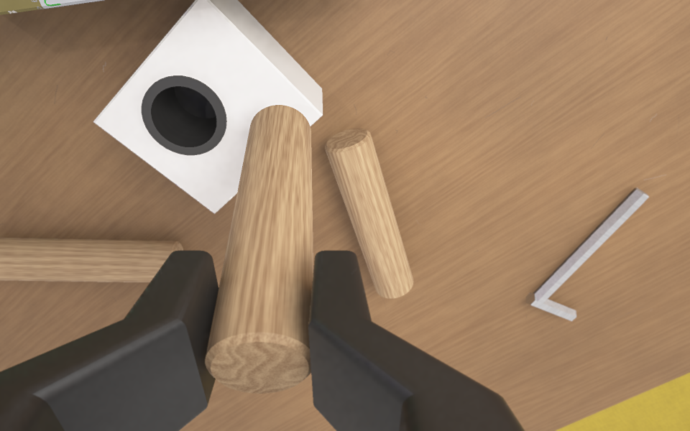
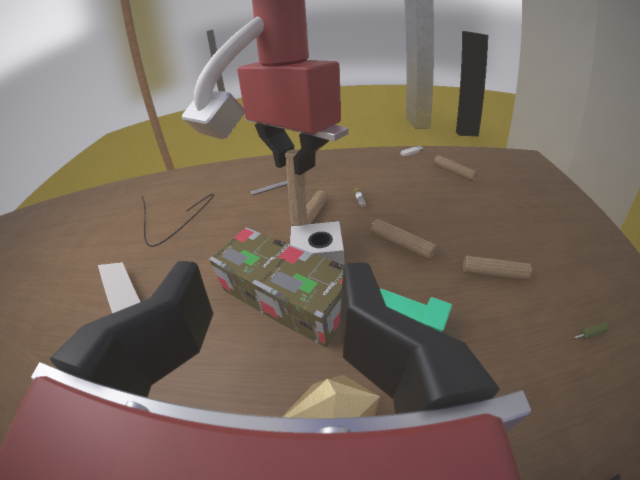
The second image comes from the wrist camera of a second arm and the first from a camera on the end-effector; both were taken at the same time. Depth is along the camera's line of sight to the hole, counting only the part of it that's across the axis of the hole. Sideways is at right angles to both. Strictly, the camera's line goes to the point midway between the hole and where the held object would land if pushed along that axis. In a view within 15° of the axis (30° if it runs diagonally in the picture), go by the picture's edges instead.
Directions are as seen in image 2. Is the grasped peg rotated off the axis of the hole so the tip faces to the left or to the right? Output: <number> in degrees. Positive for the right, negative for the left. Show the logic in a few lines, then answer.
Tip at [298, 222]
50 mm back along its center line: [296, 179]
If it were straight, that would be at [292, 182]
The difference has a component of 4.5 px to the right
At about 1.01 px/mm, that's 4.5 / 1.01 = 4.5 mm
Its rear end leans asin(4.5 / 50) = 5° that way, so its tip points to the left
So: -5
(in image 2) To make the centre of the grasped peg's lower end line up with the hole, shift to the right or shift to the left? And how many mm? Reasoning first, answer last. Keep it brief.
Tip at [298, 222], hole at [320, 239]
Gap along the axis ≈ 8.6 mm
Pushed straight in, it lands at [299, 228]
Its miss has a component of 18.7 px to the left
Scale that way ≈ 0.93 px/mm
Offset = 18.7 / 0.93 = 20.1 mm
So: Right, 20.1 mm
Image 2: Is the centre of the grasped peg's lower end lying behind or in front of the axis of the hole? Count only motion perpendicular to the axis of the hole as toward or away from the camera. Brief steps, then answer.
Image 2: tip at [298, 222], hole at [320, 239]
Image 1: tip at [280, 131], hole at [184, 118]
Let g be the gap along the axis, d the offset away from image 2's camera, and s the offset to the right in image 2
s ≈ -20.0 mm
In image 2 it looks 21.1 mm out along the axis: 0.76 g + 0.64 d + 0.03 s = 21.1
In image 1 it looks 24.1 mm across the axis (right is positive): 1.0 d - 0.04 s = 24.1
Solving: g = 8.9 mm, d = 23.3 mm
So: Behind
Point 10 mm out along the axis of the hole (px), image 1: [175, 130]
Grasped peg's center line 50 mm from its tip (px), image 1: [270, 247]
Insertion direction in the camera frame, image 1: [-0.05, -0.54, 0.84]
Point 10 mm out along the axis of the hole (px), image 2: [319, 231]
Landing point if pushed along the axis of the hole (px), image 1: [282, 120]
